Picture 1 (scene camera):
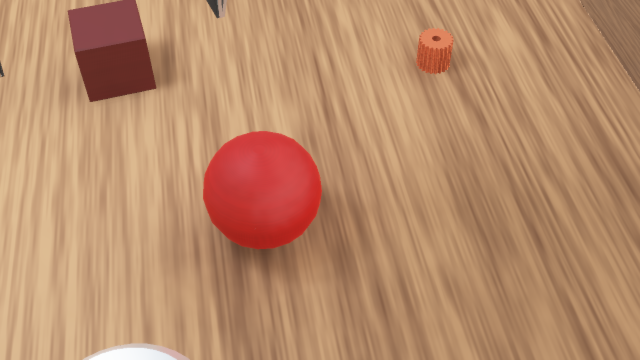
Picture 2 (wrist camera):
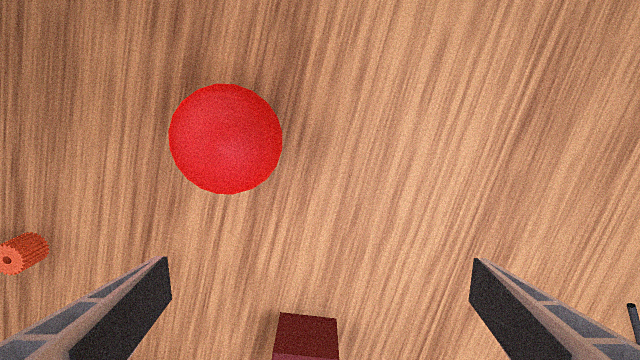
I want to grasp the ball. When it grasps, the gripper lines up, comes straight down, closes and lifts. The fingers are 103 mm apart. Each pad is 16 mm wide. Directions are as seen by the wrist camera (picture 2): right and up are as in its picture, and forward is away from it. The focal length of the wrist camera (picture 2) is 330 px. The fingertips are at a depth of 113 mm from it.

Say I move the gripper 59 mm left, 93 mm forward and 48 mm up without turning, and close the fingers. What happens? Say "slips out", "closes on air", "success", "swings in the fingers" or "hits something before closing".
success
